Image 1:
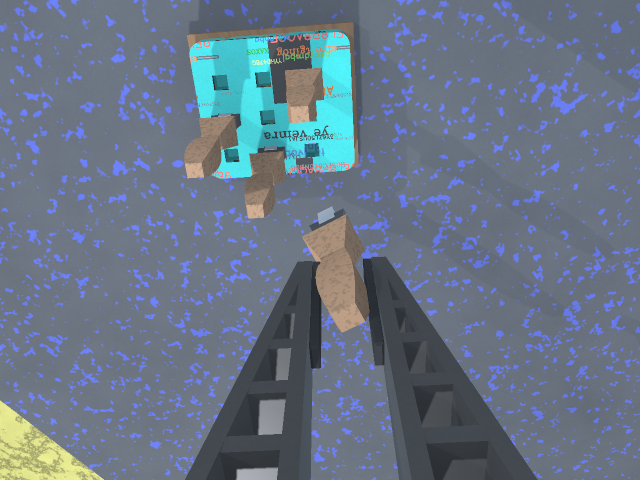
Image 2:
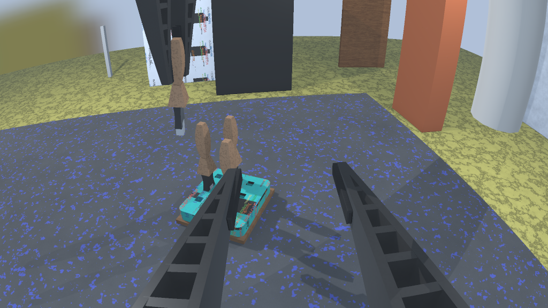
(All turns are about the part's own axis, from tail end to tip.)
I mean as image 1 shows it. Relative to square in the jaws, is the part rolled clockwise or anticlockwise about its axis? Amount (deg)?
23° anticlockwise

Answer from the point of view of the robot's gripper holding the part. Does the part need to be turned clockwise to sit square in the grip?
Yes

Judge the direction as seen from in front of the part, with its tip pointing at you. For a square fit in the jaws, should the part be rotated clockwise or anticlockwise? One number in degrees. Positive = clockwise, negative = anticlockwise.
-23

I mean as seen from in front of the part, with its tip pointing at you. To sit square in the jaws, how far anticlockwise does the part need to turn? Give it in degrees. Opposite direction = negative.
23
